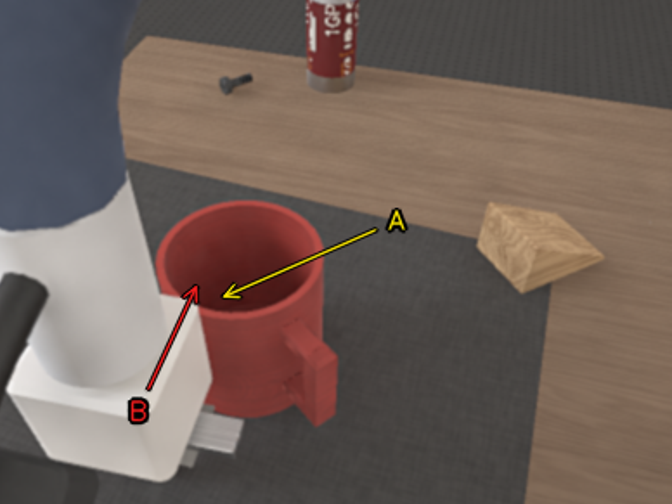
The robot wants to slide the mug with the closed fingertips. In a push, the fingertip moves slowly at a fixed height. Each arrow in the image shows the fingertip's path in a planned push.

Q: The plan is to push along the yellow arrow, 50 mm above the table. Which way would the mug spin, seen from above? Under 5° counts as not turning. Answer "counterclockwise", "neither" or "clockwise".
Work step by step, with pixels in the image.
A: The push goes from (375, 230) to (224, 296).
In the image, it goes mostly left.
The center of mass is at (254, 324). Projected to the push's height, it's at (252, 306).
The push's line passes above the center of mass.
Pushing left, above the center of mass, turns it counterclockwise.
Answer: counterclockwise
